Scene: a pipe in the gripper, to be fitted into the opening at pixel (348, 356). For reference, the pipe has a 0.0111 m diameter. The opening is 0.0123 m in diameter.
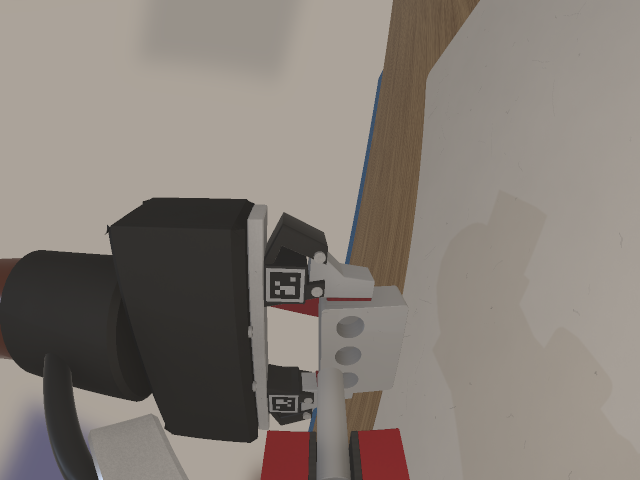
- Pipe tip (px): (330, 376)
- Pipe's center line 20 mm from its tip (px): (331, 412)
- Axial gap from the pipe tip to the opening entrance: 11.0 mm
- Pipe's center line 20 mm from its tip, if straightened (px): (334, 412)
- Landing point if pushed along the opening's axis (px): (328, 358)
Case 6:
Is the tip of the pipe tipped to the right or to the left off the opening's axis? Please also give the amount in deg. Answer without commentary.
3.6 deg right
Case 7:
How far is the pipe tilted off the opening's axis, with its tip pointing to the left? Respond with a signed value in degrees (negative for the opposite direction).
-3.6
